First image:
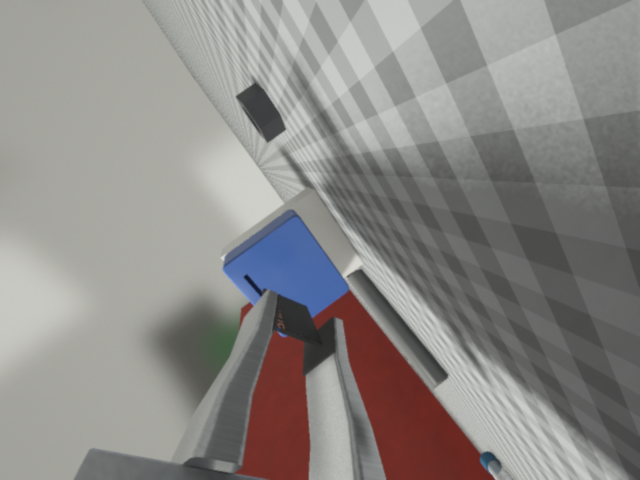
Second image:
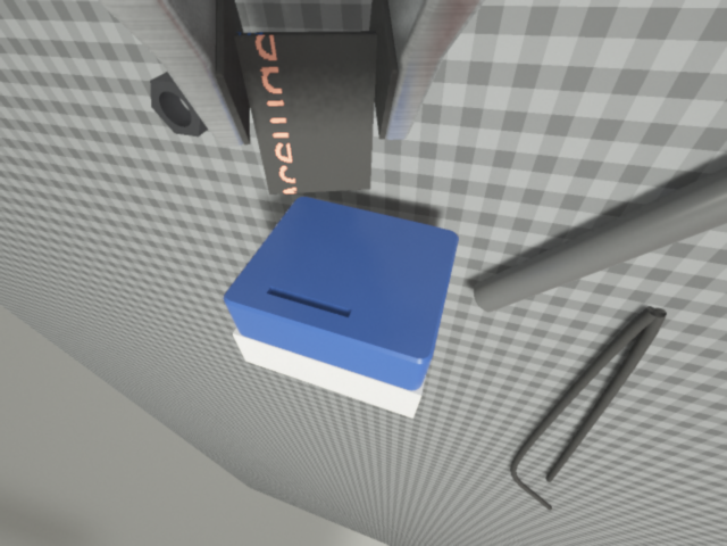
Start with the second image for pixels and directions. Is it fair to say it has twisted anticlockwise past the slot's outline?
Yes
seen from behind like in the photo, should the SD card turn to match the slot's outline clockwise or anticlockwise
clockwise
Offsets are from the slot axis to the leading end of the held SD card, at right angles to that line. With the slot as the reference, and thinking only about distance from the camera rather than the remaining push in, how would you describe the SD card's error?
Further from the camera than the target
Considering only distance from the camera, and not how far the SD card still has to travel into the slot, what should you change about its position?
Move it closer to the camera
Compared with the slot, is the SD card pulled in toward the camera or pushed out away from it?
Pushed out
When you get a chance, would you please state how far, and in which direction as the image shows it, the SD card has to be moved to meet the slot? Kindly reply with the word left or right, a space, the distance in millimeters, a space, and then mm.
left 7 mm
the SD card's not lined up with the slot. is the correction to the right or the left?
to the left
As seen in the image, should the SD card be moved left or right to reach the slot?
Left
